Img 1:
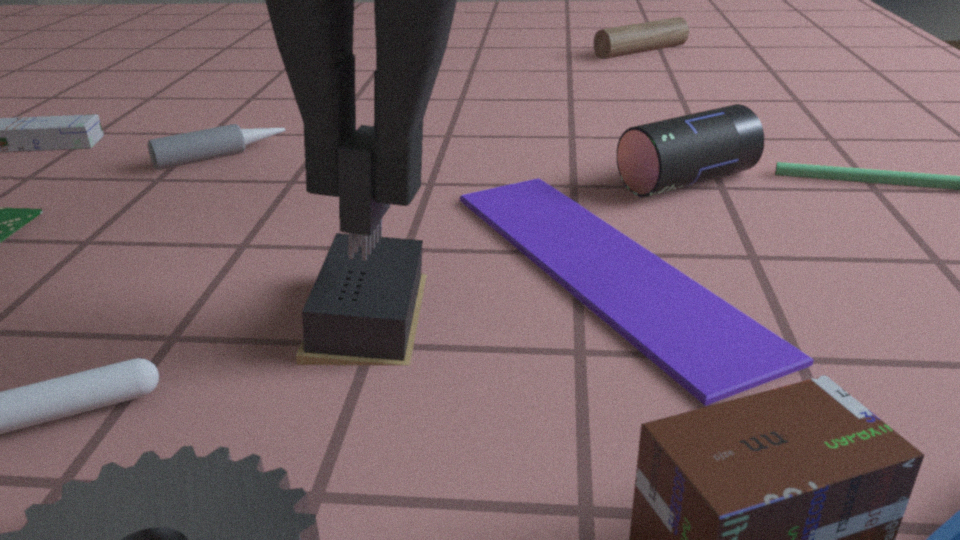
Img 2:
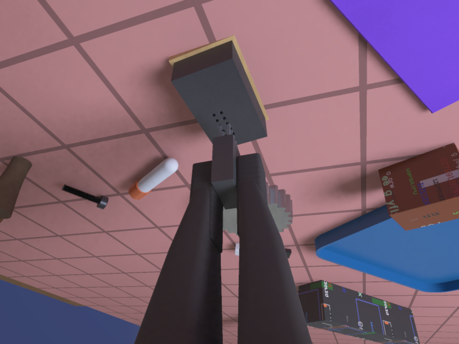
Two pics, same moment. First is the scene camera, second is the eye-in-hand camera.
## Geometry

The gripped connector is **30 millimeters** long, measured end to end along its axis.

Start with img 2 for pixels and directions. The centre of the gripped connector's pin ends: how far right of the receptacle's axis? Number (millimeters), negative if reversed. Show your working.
Leading end at (228, 136), receptacle at (223, 125)
Gap along the axis ≈ 10.8 mm
Pushed straight in, it lands at (228, 119)
Its miss has a component of 5.2 px right
Scale that way ≈ 2.22 px/mm
Offset = 5.2 / 2.22 = 2.3 mm
Answer: 2.3
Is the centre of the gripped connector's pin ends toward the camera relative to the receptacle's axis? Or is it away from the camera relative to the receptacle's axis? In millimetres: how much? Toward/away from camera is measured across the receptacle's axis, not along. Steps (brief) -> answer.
Img 2: leading end at (228, 136), receptacle at (223, 125)
Img 1: leading end at (365, 246), receptacle at (351, 285)
Let g be the gap along the axis, d the offset away from img 2's camera, and s the offset to the right in img 2
s ≈ 2.4 mm
In img 2 it looks 5.0 mm out along the axis: 0.69 g + 0.72 d - 0.01 s = 5.0
In img 1 it looks 10.1 mm out along the axis: 0.86 g - 0.43 d - 0.27 s = 10.1
Solving: g = 10.8 mm, d = -3.4 mm
Answer: toward, 3.4 mm
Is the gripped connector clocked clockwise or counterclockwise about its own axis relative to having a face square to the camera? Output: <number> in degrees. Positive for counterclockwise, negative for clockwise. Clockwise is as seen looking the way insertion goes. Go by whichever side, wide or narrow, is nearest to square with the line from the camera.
15
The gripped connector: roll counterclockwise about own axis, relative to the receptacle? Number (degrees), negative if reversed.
-8
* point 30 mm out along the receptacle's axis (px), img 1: (351, 181)
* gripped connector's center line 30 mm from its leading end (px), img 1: (365, 137)
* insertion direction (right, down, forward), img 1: [-0.07, 0.86, 0.50]
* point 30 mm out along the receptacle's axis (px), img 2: (223, 178)
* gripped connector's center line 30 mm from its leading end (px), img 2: (228, 195)
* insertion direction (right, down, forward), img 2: [-0.01, -0.79, 0.61]
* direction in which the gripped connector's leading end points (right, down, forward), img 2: [0.00, -0.79, 0.62]
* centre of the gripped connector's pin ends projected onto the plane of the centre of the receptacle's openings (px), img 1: (365, 282)
